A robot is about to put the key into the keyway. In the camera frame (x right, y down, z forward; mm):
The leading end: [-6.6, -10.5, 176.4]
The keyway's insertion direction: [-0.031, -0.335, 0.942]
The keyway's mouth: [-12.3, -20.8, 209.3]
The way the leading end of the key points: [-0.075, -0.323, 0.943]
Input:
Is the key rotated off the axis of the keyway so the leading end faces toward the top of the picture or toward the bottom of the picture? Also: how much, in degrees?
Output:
down, 1 degree

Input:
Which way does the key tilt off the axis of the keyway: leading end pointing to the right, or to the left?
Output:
left

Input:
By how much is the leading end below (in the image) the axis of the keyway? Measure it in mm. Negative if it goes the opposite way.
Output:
-1

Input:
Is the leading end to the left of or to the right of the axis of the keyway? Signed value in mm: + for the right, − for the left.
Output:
+5
